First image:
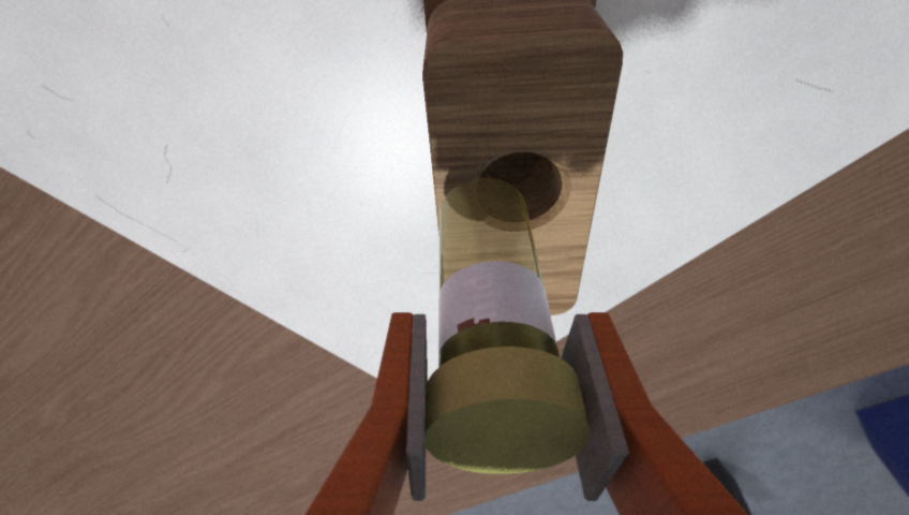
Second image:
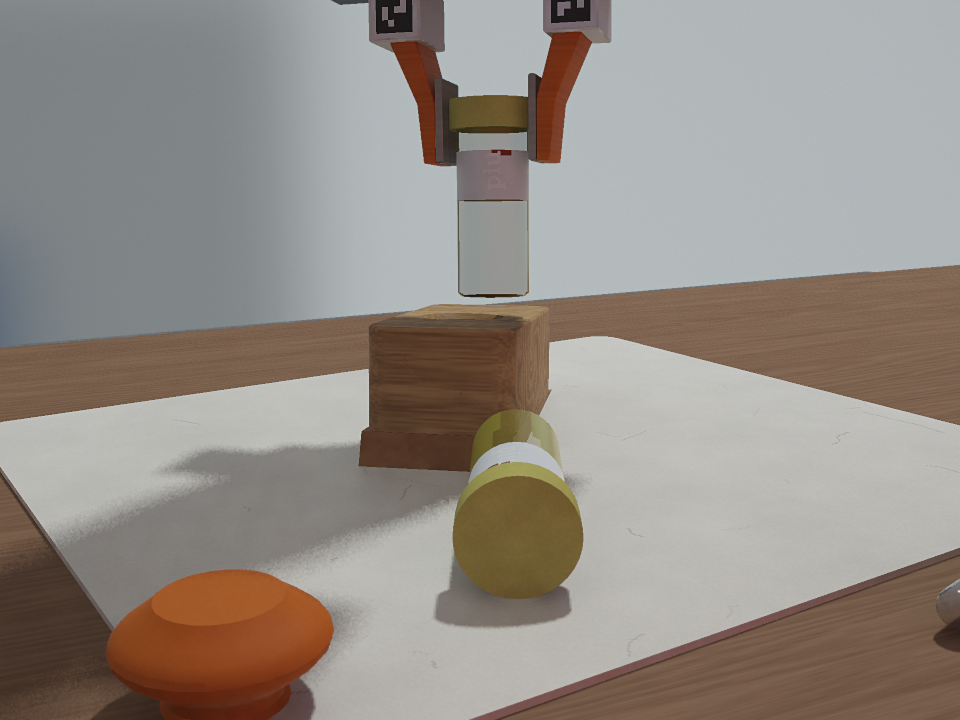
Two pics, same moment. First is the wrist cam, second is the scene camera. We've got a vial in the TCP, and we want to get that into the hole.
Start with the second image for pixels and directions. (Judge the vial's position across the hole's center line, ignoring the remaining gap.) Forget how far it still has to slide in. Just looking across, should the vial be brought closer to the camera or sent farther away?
farther away
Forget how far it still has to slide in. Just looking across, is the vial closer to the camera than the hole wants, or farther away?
closer
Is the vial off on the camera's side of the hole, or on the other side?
the camera's side
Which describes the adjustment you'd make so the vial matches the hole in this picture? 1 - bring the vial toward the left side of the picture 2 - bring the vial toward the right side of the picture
1
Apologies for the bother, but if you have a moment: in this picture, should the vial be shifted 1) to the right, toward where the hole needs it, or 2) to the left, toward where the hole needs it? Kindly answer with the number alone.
2
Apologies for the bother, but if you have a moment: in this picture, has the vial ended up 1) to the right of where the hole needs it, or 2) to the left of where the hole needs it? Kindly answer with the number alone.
1
